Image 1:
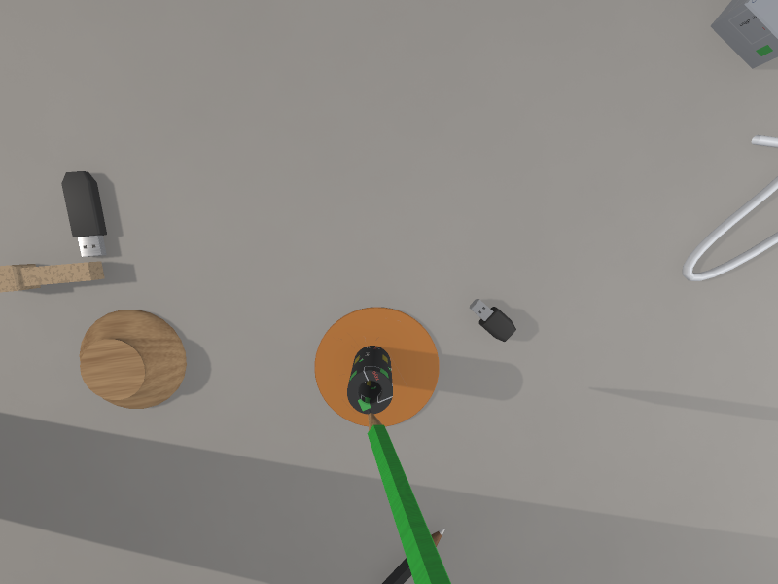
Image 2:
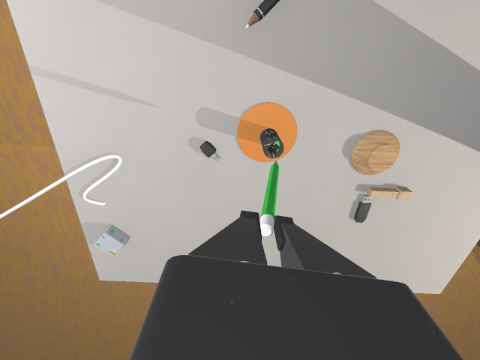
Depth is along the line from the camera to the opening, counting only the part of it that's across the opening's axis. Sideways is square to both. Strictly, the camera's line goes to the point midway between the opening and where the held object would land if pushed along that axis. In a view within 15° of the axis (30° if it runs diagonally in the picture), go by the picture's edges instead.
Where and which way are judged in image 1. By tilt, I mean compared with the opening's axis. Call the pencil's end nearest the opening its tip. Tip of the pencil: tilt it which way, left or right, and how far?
12° to the right
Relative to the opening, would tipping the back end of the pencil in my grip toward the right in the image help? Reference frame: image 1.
No
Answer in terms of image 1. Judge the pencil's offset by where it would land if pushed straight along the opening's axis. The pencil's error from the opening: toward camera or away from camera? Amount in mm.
Toward camera, 3.6 mm.
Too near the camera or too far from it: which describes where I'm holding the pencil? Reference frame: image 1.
Too near the camera.
